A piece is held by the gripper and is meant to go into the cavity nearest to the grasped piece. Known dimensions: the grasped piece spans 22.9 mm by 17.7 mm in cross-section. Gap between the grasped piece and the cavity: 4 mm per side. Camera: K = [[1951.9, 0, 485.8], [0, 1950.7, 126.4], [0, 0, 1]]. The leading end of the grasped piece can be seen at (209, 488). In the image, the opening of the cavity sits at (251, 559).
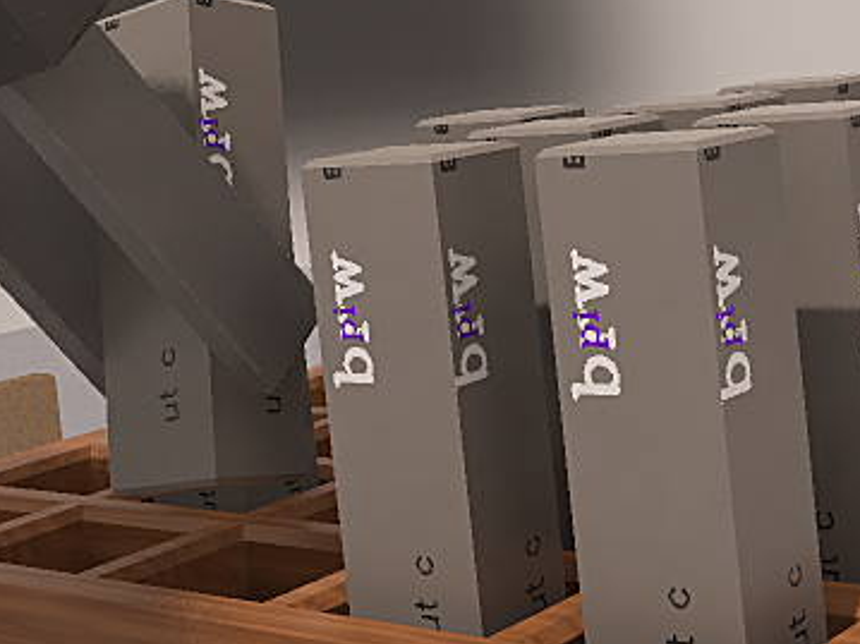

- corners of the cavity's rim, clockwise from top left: (114, 574), (242, 527), (388, 545), (262, 597)
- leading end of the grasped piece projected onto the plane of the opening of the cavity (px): (218, 564)
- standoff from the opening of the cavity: 11.2 mm

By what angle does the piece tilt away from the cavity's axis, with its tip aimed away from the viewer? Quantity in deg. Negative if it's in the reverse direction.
-14.1

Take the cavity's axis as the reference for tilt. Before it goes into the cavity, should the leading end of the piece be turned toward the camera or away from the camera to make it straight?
away
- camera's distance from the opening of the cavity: 29.3 cm
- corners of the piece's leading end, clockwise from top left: (120, 496), (217, 485), (299, 480), (202, 491)
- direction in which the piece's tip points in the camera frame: [0.09, 0.98, -0.20]

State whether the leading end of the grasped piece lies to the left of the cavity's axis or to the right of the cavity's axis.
left

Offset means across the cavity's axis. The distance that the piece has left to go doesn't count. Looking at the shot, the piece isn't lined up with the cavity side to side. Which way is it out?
Left

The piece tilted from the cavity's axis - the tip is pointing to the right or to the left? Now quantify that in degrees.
left, 3.1°

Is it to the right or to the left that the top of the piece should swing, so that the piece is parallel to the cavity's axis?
left
